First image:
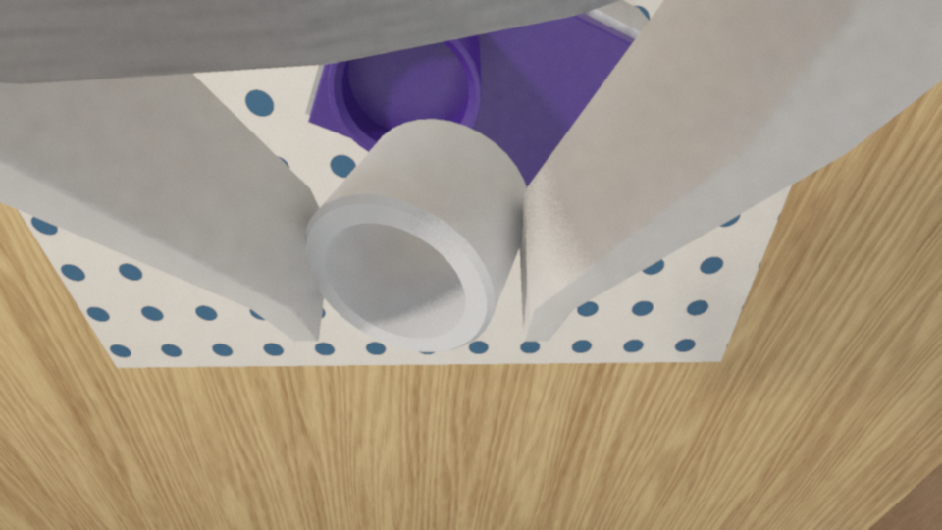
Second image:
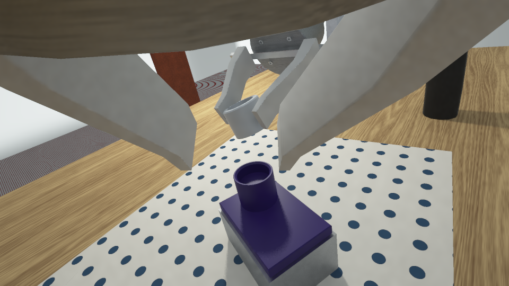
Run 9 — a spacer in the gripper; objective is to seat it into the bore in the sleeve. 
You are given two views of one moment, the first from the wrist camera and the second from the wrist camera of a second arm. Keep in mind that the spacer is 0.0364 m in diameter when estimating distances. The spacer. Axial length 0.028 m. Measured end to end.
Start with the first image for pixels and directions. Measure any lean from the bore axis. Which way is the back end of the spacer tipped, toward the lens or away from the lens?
Away from the lens
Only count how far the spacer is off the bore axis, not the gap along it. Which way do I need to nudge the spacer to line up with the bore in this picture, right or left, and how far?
Left, 13 mm
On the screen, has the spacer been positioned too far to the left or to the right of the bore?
It has been positioned too far to the right.
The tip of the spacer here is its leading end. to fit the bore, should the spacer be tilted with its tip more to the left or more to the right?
left
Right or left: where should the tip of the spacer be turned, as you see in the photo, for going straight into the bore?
left
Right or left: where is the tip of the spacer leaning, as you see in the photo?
right
